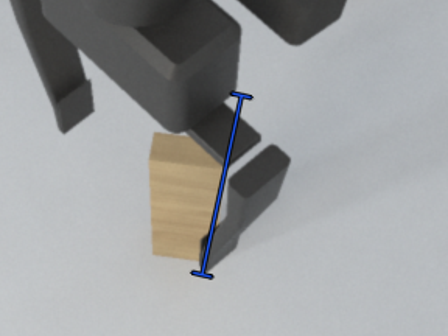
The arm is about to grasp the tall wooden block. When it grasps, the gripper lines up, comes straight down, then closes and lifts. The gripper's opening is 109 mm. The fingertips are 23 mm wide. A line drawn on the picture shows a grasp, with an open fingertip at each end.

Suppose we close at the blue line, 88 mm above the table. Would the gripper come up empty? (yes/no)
no
